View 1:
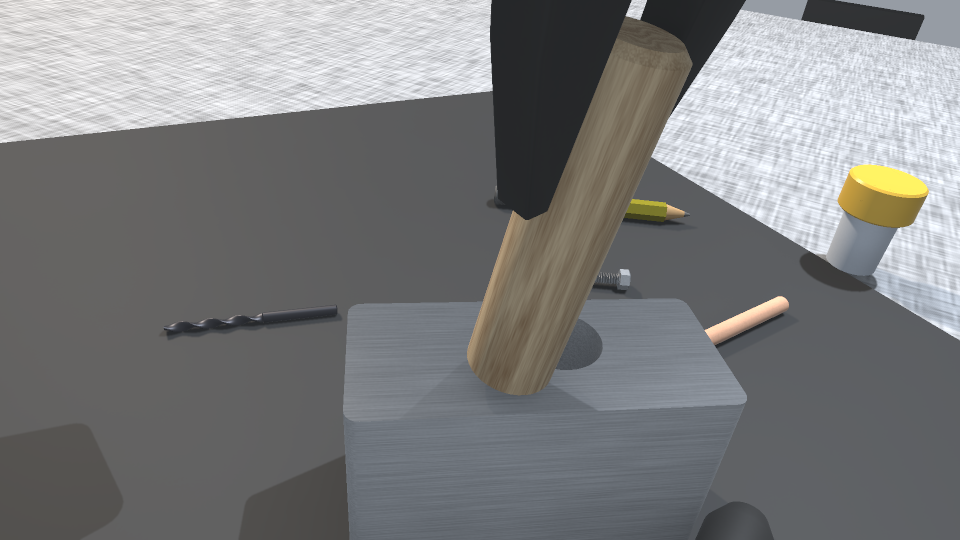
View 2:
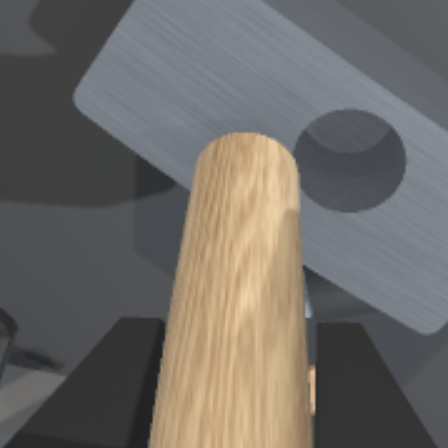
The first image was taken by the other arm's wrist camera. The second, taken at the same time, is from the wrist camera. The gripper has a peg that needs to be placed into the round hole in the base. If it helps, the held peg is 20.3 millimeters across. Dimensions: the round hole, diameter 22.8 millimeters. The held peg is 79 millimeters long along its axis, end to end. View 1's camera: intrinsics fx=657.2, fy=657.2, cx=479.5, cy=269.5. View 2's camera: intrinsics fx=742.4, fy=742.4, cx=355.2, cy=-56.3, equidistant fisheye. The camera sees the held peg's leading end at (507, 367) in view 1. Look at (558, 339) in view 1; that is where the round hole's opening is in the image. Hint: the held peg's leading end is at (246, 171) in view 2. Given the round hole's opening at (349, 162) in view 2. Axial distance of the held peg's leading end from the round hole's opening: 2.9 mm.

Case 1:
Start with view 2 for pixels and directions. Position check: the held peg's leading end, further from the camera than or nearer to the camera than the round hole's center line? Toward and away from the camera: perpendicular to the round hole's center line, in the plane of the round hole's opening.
further

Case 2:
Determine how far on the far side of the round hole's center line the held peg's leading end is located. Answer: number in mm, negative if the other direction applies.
4

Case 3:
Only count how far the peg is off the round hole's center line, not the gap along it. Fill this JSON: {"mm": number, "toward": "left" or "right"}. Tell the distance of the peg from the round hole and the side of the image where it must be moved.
{"mm": 20, "toward": "right"}

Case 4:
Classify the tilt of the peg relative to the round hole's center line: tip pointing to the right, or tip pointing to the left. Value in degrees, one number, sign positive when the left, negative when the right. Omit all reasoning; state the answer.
6

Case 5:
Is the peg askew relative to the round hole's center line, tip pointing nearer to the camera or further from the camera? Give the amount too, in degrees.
8° nearer

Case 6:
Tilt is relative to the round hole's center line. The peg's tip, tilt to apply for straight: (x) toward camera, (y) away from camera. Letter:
y
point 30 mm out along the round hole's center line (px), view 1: (576, 238)
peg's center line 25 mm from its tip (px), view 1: (539, 285)
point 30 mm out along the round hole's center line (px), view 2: (351, 233)
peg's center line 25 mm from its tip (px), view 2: (241, 250)
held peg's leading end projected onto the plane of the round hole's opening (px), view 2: (248, 165)
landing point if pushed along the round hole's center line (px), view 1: (506, 376)

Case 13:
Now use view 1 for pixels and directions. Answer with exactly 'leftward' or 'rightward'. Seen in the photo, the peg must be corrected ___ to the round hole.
rightward

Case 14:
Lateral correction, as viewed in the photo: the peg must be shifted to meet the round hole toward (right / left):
Right

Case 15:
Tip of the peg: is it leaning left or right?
Left.
